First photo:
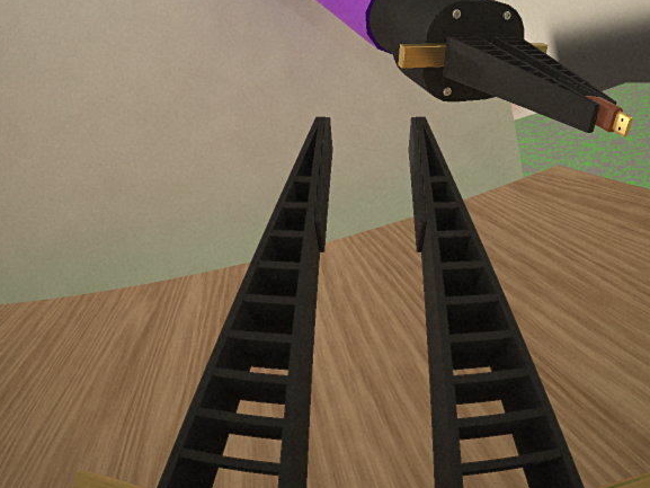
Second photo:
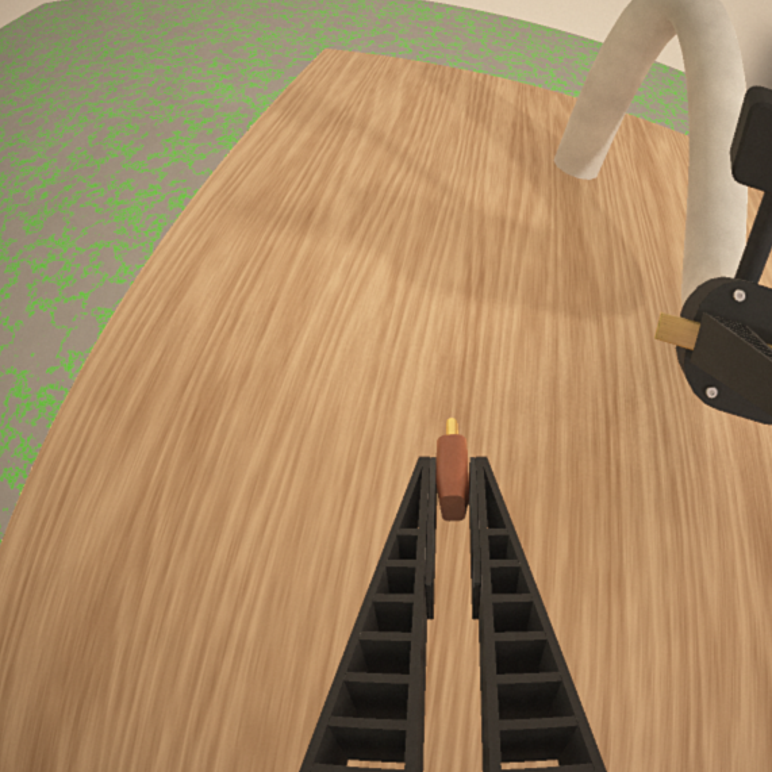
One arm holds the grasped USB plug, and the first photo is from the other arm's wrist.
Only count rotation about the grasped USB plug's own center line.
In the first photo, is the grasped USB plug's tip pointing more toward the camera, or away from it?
toward
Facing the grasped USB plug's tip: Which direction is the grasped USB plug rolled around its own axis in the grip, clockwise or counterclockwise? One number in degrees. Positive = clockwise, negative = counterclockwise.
4.6
